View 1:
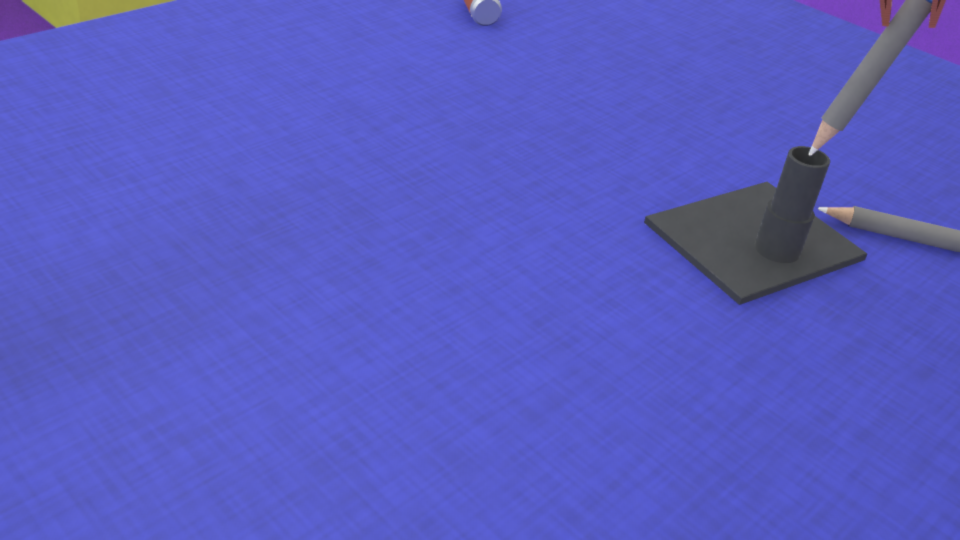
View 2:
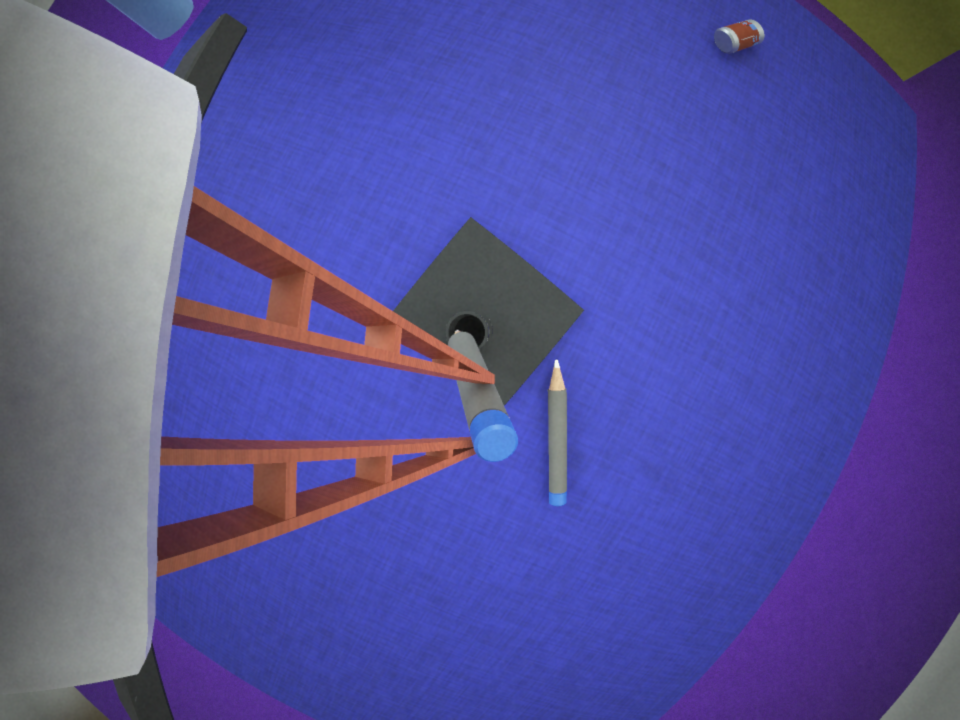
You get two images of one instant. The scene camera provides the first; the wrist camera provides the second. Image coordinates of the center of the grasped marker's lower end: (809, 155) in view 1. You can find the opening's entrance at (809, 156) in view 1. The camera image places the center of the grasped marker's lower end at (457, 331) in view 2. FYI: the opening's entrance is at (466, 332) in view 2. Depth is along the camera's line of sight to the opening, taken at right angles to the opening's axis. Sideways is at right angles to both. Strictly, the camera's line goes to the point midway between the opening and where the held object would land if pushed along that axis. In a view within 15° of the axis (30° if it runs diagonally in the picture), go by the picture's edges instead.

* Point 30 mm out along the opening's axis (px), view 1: (826, 107)
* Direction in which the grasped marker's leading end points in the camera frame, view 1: [-0.43, 0.76, 0.49]
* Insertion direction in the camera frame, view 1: [-0.08, 0.79, 0.61]
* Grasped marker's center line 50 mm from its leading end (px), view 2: (470, 369)
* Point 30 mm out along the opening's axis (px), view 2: (462, 333)
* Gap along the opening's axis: 3.2 mm
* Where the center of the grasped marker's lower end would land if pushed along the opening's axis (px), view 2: (457, 331)
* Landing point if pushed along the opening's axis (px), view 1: (807, 160)
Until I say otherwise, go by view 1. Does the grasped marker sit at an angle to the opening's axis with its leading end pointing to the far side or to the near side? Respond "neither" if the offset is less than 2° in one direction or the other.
Near side
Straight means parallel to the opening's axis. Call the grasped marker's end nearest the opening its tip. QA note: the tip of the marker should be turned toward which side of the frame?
Right
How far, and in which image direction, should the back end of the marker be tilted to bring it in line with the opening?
17° to the left
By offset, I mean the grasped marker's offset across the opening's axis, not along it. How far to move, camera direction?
4.7 mm away from the camera.
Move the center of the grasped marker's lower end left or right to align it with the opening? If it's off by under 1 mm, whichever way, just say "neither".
neither
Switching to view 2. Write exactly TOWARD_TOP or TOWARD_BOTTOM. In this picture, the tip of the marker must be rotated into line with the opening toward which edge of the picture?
TOWARD_BOTTOM
